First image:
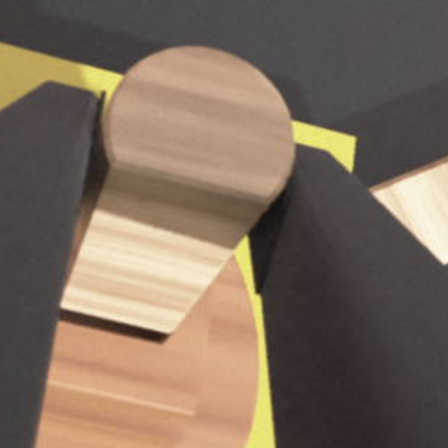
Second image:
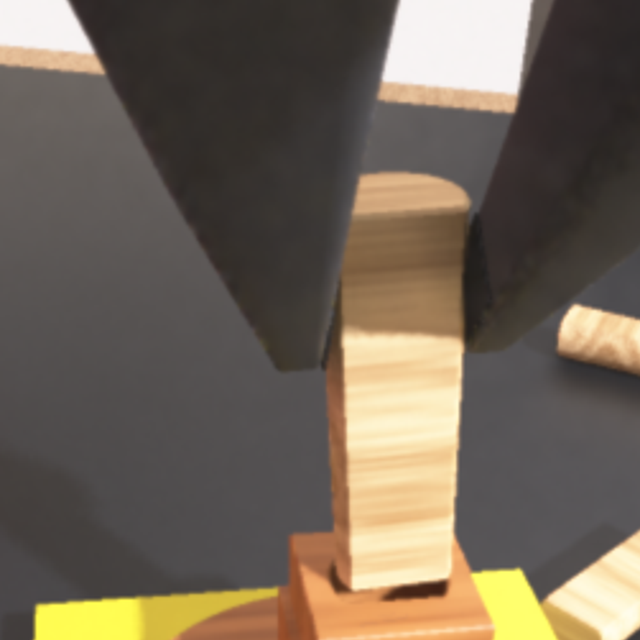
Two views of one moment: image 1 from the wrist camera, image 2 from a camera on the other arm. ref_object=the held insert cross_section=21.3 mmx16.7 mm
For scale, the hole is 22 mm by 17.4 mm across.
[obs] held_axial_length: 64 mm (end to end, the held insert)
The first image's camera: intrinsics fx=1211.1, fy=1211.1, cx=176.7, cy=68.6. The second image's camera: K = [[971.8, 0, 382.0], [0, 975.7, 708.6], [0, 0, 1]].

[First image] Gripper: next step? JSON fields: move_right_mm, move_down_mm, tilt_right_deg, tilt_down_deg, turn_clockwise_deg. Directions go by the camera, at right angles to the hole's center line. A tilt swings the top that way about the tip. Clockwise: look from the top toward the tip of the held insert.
{"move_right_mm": -1.0, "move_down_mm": 0.5, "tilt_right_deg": 5, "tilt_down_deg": 1, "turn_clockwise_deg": -2}
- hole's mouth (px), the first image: (113, 289)
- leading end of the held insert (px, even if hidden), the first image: (122, 283)
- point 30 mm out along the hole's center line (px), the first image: (160, 235)
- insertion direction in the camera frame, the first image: [-0.26, 0.40, 0.88]
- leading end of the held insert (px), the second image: (393, 566)
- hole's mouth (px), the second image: (388, 577)
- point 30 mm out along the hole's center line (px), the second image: (402, 430)
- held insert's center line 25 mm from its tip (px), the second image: (393, 446)
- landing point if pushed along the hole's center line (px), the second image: (392, 575)
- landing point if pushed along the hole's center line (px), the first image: (119, 286)

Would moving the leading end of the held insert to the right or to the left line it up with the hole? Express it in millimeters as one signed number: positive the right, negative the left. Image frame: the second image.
-0.7

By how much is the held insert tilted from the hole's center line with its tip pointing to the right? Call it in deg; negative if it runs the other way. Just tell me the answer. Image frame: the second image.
5

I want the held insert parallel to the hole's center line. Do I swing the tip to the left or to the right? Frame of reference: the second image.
left
